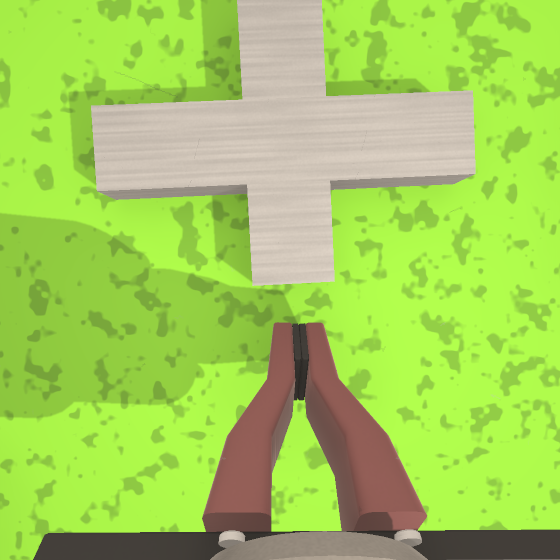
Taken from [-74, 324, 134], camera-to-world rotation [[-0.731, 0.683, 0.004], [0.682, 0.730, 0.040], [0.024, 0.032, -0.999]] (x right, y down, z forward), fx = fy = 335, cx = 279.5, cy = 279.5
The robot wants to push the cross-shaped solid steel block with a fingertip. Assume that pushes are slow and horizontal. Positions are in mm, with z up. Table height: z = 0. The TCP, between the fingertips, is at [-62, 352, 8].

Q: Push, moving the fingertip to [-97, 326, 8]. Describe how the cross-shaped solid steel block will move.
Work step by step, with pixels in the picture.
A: The push goes from [297, 344] to [319, 230].
In the picture, it goes mostly up.
The center of mass is at [285, 147].
The push's line passes right of the center of mass.
Pushing up, right of the center of mass, turns it counterclockwise.
Answer: It slides, and turns counterclockwise by about 5° (seen from above).
